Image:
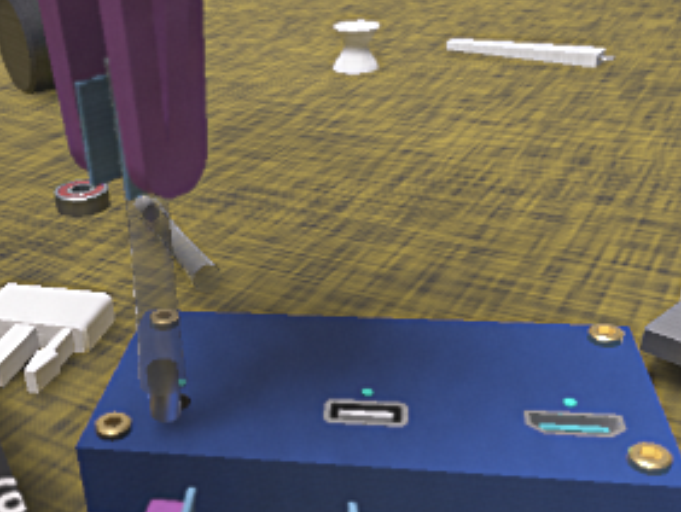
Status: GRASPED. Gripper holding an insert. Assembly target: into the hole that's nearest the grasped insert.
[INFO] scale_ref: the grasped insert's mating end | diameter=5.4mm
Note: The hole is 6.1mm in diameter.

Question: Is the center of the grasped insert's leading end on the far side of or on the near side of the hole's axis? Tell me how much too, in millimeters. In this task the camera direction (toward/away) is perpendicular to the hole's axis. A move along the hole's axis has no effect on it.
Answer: near side, 8.4 mm

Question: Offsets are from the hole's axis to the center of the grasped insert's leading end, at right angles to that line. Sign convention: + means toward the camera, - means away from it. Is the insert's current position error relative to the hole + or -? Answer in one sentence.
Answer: The error is +.

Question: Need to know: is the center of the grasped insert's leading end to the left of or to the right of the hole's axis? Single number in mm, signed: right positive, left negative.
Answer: -1.5

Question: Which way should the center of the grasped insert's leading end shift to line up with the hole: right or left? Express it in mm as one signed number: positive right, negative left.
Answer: 1.5

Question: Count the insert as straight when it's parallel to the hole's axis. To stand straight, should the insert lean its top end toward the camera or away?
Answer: away

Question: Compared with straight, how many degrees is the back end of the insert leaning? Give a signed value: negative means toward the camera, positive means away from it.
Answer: -2°

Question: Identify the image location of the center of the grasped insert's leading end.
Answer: (166, 413)

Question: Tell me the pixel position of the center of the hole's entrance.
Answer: (173, 402)

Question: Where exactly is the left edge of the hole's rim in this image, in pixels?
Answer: (156, 404)

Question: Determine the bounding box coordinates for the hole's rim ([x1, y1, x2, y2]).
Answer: [156, 393, 189, 411]

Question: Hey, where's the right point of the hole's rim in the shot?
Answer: (189, 400)

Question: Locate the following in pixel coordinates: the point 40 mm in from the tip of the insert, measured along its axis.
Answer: (146, 199)

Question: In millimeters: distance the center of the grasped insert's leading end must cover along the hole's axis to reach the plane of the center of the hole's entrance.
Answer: 3.5 mm

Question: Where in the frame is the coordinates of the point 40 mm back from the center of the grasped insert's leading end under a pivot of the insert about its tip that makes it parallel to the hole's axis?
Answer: (140, 196)

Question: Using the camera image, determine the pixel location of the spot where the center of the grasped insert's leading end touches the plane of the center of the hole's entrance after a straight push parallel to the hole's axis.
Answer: (168, 429)

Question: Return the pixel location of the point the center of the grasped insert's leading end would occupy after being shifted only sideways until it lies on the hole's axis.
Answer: (171, 386)

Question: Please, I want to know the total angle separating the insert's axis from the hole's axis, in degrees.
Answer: 2°
